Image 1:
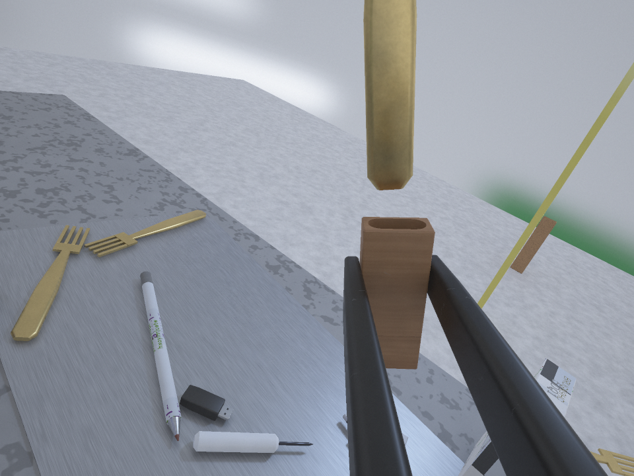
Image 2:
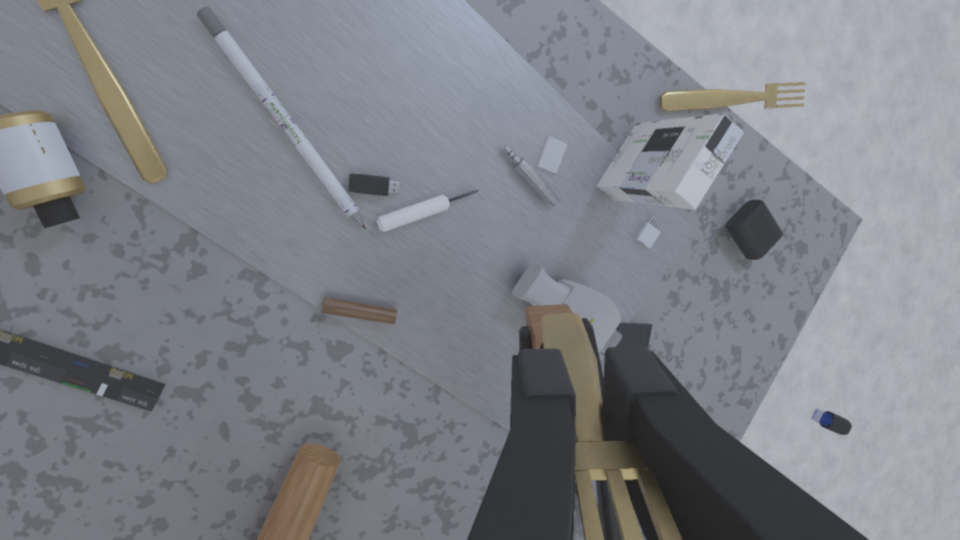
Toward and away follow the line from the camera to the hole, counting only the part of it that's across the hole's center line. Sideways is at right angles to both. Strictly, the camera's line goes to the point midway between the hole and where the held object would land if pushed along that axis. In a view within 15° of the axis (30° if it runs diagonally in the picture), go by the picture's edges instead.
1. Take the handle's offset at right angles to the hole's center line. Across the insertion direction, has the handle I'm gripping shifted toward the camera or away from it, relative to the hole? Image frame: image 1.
It has shifted away from the camera.
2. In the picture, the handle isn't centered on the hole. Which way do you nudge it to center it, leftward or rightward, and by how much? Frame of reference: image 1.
Rightward, 2.9 mm
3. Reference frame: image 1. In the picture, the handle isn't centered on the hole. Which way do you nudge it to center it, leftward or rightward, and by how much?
Rightward, 2.9 mm
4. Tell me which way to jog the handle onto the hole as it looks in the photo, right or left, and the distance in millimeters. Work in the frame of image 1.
Right, 2.9 millimeters
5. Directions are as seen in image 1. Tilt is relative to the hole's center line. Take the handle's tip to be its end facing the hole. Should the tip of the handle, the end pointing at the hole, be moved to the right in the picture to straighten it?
No
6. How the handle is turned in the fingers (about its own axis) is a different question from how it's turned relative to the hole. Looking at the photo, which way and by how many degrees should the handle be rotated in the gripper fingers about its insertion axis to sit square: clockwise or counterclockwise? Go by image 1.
clockwise, 3°
